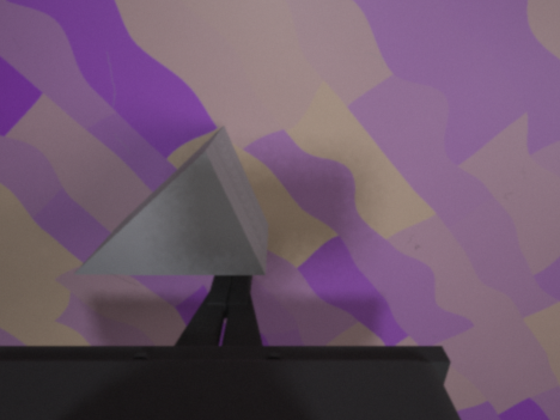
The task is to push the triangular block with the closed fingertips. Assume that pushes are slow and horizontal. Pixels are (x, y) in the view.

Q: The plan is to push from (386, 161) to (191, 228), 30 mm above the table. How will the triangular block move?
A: It slides along with almost no turn.

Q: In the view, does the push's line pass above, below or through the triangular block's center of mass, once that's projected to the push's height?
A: Through it

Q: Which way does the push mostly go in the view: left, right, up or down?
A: left
